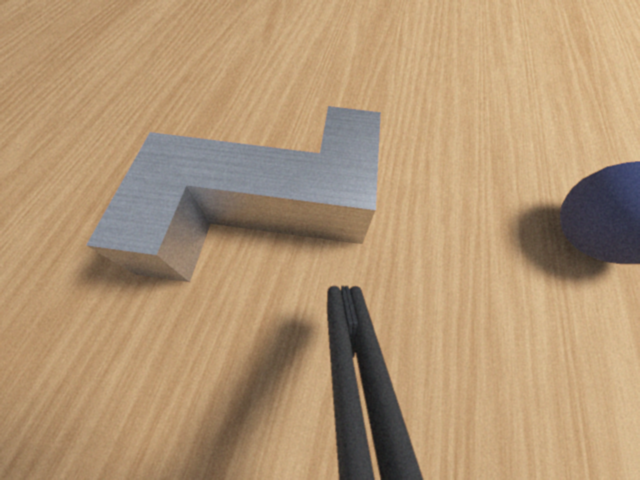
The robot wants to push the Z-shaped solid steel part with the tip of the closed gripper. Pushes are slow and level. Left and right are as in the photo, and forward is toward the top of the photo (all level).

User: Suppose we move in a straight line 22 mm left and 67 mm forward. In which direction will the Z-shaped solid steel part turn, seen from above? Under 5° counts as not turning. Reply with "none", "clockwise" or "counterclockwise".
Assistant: counterclockwise

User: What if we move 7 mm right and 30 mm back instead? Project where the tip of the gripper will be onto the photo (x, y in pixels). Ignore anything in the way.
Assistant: (367, 384)
